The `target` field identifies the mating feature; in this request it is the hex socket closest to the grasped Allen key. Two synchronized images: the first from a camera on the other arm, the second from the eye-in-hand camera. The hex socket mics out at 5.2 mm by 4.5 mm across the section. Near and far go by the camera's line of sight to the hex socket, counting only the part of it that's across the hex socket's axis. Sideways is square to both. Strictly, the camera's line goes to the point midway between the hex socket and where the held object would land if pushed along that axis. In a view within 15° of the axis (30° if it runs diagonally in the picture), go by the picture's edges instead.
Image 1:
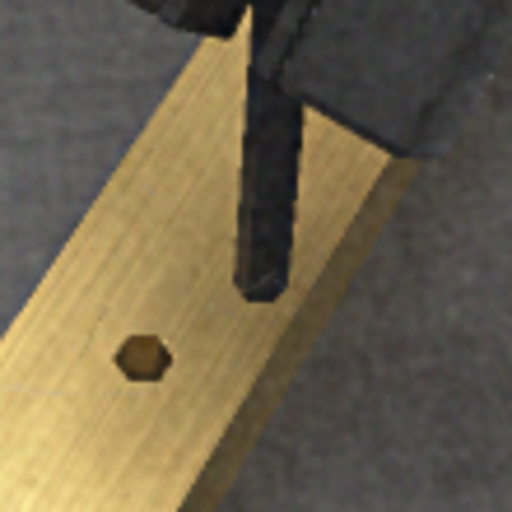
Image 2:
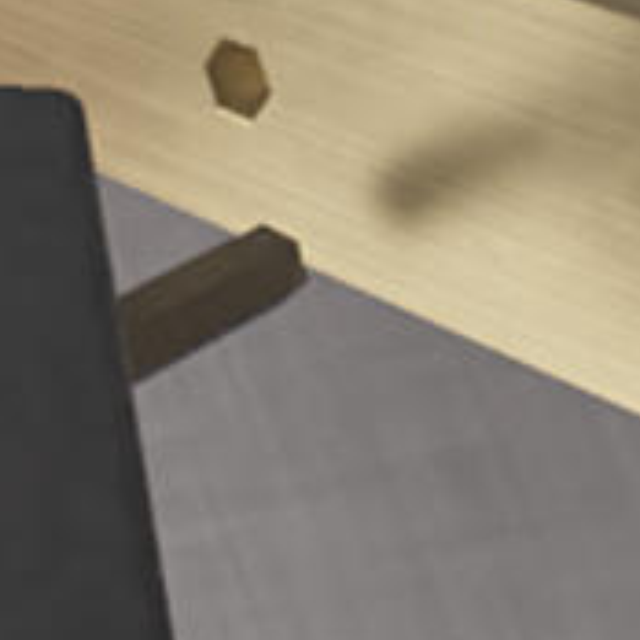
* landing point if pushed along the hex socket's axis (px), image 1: [257, 322]
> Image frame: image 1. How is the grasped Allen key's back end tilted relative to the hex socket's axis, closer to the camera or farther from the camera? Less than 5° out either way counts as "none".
farther
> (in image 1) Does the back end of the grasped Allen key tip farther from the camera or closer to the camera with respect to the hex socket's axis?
farther
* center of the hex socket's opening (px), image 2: [235, 80]
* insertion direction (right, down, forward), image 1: [-0.01, 0.45, 0.89]
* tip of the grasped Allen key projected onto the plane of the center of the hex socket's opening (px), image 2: [334, 235]
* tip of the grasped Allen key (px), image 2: [275, 262]
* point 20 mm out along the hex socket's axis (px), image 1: [146, 217]
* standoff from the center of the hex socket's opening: 5.3 mm
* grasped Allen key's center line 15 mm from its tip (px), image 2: [128, 340]
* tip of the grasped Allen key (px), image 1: [260, 287]
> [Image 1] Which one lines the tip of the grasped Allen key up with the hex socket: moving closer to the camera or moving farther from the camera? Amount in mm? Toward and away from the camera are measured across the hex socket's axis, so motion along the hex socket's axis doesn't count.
closer, 4.3 mm
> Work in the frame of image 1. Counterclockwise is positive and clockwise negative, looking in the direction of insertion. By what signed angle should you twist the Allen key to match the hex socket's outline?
+7°
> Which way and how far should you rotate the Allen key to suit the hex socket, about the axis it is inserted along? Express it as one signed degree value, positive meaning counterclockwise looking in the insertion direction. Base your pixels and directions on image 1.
+7°
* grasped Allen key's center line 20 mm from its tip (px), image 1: [275, 104]
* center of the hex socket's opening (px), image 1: [143, 357]
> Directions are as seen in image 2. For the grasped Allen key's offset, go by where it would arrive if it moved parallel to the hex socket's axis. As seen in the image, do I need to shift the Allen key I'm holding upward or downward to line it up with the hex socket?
upward
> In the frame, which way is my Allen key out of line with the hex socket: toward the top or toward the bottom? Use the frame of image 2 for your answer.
bottom
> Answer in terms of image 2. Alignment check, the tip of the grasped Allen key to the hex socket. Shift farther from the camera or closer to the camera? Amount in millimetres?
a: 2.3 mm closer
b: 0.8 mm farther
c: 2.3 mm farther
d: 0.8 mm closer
c
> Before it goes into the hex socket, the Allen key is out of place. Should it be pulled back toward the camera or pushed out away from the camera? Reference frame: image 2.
Pushed out
